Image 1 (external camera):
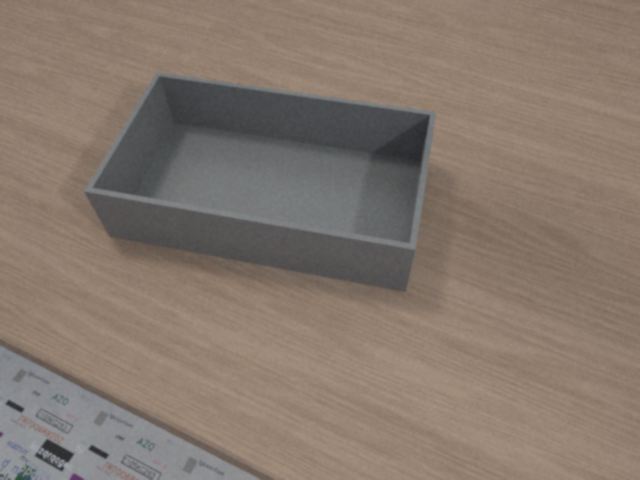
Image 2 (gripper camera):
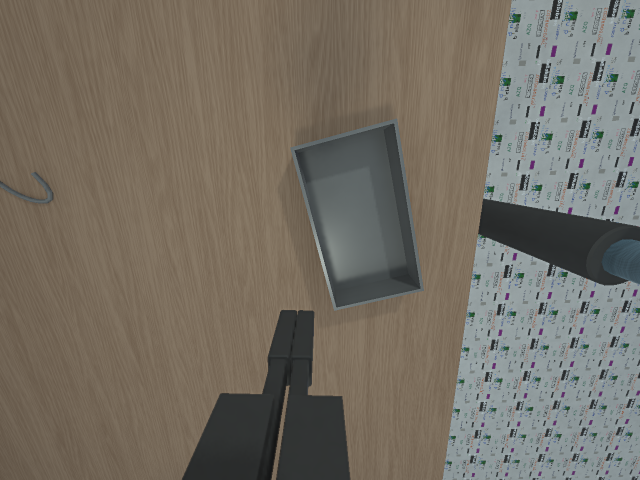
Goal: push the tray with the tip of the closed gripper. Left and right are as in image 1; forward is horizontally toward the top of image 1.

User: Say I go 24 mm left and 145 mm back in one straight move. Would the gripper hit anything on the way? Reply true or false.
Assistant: false
